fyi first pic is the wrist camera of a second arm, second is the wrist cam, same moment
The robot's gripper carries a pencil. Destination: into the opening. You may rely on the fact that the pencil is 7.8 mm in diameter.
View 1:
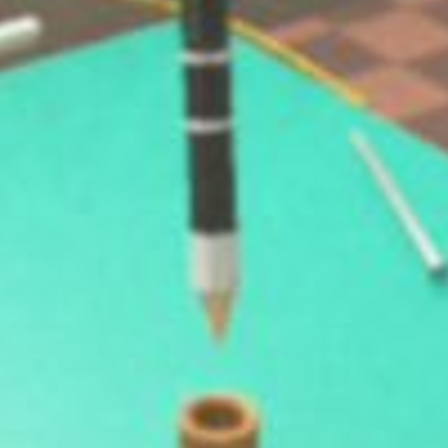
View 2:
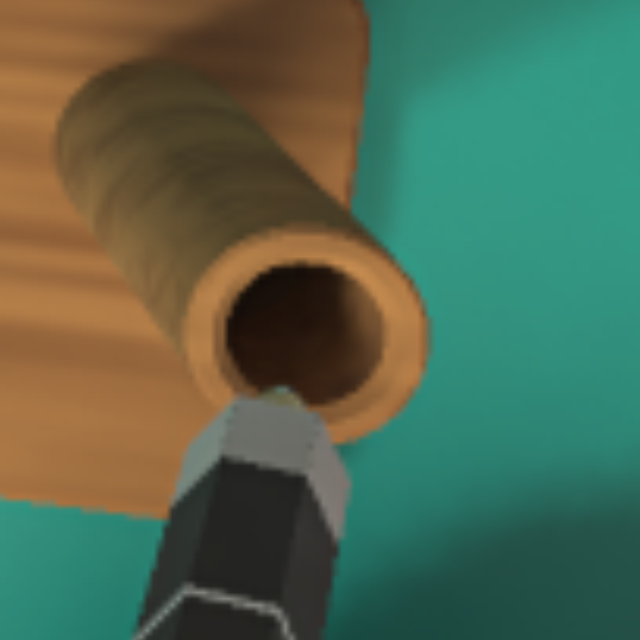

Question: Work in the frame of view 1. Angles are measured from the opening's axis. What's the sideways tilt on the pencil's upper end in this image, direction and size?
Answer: Left, 3°
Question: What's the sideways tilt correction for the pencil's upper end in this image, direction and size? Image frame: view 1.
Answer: Right, 3°
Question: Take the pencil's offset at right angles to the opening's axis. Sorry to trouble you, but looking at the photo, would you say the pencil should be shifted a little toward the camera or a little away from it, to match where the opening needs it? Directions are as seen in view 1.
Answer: toward
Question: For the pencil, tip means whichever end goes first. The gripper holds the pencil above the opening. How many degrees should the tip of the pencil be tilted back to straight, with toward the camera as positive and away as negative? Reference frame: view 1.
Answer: -16°
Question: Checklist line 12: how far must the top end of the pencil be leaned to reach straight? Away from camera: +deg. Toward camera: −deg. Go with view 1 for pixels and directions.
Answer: -16°
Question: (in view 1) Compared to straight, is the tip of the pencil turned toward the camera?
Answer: Yes
